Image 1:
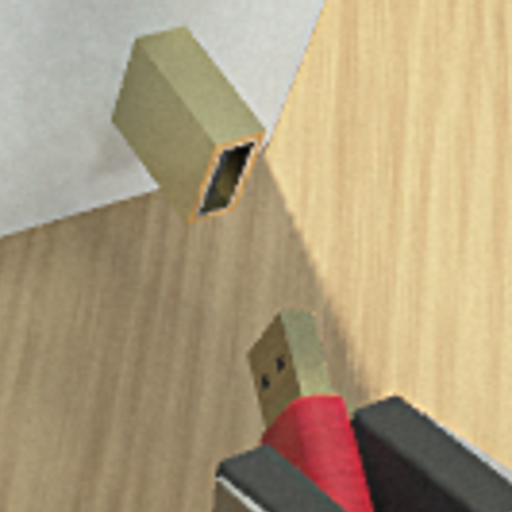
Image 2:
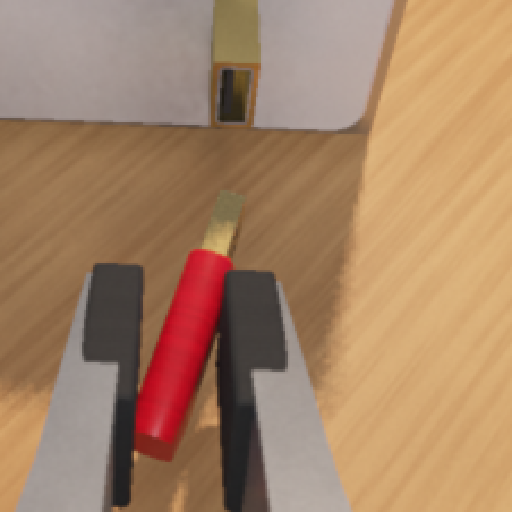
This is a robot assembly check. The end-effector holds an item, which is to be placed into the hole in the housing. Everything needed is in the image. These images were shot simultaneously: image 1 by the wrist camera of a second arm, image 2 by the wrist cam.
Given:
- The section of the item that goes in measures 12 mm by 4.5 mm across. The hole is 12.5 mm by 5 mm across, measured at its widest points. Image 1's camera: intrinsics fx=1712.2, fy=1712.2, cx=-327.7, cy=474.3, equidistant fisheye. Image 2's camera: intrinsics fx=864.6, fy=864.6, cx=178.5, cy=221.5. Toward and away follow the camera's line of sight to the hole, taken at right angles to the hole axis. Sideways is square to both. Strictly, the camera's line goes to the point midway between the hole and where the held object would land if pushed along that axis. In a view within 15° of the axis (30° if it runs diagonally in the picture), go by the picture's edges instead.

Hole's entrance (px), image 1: (225, 178)
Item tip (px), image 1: (278, 330)
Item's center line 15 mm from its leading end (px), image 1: (306, 440)
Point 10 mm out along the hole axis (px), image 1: (268, 237)
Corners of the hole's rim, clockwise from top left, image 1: (222, 150), (254, 141), (228, 205), (197, 215)
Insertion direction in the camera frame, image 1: [-0.37, -0.80, 0.48]
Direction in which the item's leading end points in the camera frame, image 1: [-0.10, -0.92, 0.38]
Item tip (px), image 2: (231, 210)
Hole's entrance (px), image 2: (233, 96)
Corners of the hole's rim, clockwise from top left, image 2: (221, 69), (251, 70), (245, 122), (217, 121)
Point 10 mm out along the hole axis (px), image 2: (234, 138)
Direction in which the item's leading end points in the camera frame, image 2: [0.31, -0.83, 0.47]
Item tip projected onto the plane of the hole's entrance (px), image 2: (231, 136)
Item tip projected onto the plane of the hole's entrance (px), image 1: (207, 228)
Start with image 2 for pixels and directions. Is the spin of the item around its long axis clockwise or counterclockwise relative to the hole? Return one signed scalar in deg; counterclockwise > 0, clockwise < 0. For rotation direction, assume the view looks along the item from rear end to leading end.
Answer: -0.6
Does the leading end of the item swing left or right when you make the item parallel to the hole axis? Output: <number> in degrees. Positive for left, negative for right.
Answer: +16.5
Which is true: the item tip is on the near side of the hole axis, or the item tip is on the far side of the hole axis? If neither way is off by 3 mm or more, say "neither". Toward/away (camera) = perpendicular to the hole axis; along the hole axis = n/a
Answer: Far side
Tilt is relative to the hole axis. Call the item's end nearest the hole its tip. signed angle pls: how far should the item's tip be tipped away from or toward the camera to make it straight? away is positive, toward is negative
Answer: +7.8°
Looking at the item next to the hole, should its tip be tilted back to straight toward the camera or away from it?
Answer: Its tip should be tilted back away from the camera.
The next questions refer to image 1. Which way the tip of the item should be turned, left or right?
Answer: It should be turned to the left.
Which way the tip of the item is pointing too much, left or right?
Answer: It points too much to the right.
